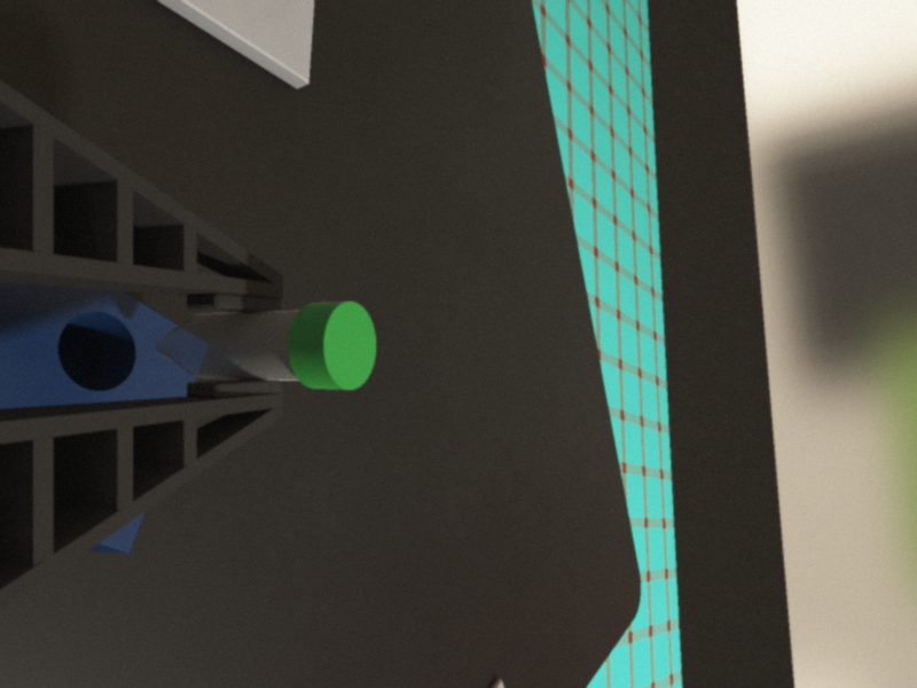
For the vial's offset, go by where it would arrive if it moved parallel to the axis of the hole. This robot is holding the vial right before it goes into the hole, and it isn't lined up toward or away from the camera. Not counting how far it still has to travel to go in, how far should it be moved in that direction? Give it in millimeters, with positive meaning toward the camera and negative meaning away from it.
+7.8 mm
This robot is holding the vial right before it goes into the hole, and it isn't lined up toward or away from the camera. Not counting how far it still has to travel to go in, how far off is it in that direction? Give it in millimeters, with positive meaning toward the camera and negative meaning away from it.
-7.8 mm
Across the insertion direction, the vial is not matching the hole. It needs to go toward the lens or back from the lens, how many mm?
Toward the lens, 7.8 mm.
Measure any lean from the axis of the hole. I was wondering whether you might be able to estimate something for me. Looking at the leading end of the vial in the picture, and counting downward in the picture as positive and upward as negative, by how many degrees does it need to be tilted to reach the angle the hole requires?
+8°
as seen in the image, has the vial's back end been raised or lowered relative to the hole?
it's been lowered.
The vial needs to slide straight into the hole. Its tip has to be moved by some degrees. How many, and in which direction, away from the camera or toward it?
5 degrees, away from the camera.
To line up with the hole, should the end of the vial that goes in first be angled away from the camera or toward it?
away
